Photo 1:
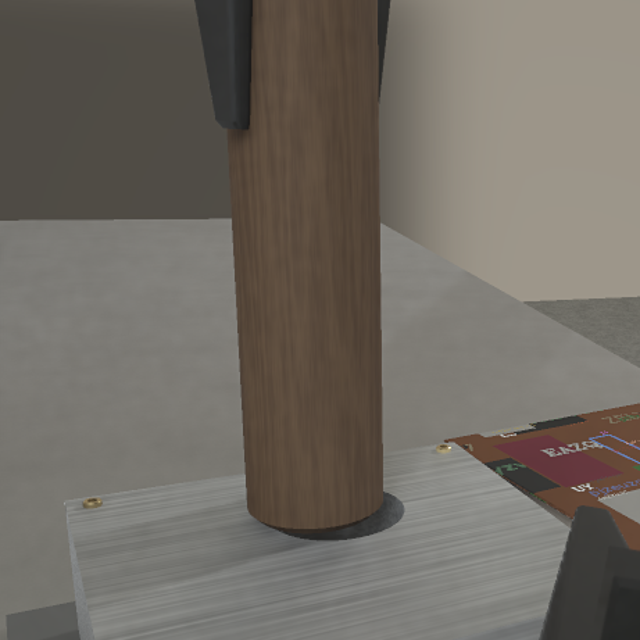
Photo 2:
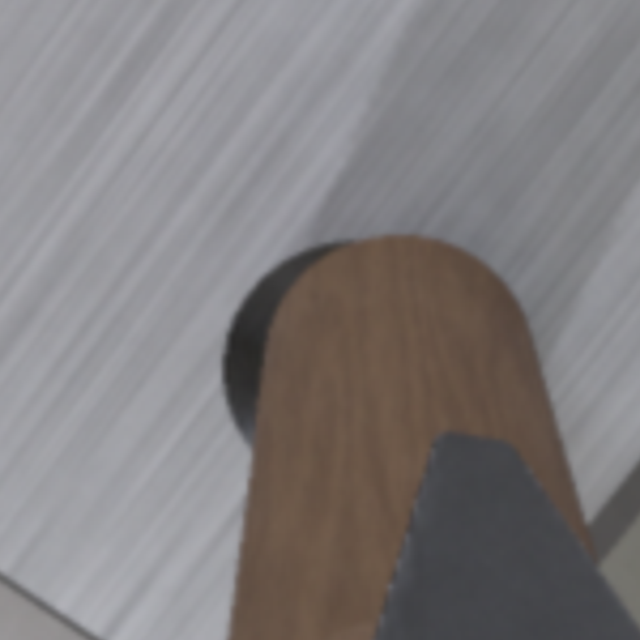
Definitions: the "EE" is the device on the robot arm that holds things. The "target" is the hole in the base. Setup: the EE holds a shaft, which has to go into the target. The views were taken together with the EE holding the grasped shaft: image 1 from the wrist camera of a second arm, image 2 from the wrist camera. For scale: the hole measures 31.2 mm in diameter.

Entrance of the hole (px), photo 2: (356, 371)
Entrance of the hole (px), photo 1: (337, 511)
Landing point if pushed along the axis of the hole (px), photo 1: (316, 509)
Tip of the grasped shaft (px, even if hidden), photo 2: (399, 361)

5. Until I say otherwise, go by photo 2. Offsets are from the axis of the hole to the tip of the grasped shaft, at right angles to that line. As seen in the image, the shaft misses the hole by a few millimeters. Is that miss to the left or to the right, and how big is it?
To the right, 5.0 mm

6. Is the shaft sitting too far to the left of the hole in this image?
No
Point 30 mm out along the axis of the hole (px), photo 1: (334, 389)
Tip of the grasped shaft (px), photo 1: (316, 508)
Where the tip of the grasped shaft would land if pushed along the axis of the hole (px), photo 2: (399, 360)
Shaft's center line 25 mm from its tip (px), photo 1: (313, 407)

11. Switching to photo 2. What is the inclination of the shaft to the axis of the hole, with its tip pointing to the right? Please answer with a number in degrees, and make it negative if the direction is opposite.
0

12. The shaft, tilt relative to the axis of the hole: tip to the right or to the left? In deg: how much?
0 degrees
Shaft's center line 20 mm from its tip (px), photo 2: (403, 412)
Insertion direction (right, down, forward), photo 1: [-0.04, 0.96, 0.27]
